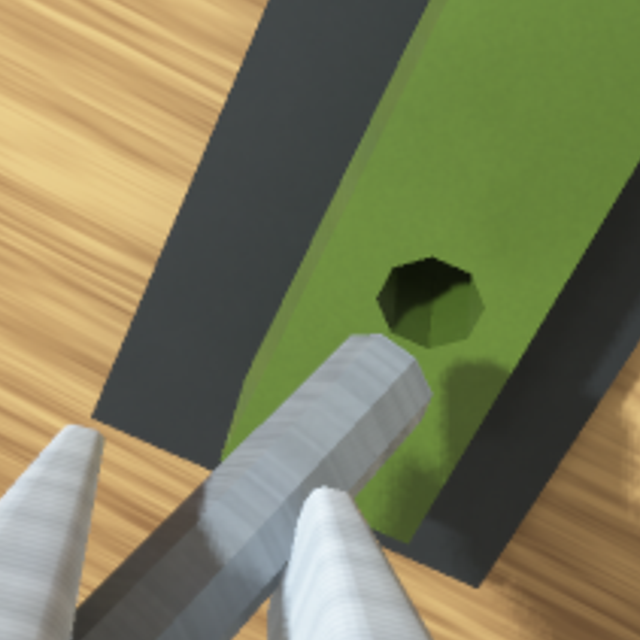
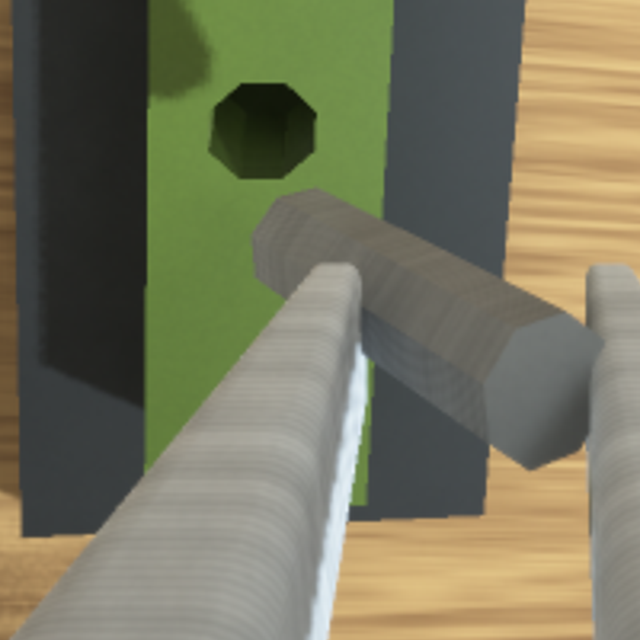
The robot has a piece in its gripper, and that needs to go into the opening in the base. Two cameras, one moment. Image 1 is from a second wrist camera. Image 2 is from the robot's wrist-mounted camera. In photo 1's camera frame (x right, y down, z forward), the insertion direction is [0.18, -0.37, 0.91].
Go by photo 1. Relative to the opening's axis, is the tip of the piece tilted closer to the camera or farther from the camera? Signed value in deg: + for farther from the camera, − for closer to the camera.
-8
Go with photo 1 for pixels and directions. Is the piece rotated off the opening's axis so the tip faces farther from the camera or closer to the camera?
Closer
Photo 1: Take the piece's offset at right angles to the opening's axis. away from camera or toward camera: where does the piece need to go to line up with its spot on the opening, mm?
away from camera, 3 mm
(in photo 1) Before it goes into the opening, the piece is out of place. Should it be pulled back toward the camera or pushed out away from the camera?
Pushed out
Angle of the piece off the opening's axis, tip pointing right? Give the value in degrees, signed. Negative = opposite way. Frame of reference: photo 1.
+27
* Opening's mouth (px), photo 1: (430, 303)
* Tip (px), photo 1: (385, 377)
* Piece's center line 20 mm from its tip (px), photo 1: (259, 513)
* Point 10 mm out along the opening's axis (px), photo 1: (425, 357)
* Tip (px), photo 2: (302, 242)
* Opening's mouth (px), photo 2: (262, 131)
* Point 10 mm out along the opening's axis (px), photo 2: (257, 178)
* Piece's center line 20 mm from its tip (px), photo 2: (400, 301)
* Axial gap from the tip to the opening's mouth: 19 mm
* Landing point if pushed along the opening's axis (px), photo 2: (304, 147)
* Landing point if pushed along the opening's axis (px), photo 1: (399, 274)
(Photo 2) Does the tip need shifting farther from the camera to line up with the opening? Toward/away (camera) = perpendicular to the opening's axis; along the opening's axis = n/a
No
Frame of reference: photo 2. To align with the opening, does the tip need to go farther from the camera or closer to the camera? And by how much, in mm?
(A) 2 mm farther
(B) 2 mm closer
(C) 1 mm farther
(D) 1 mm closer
B
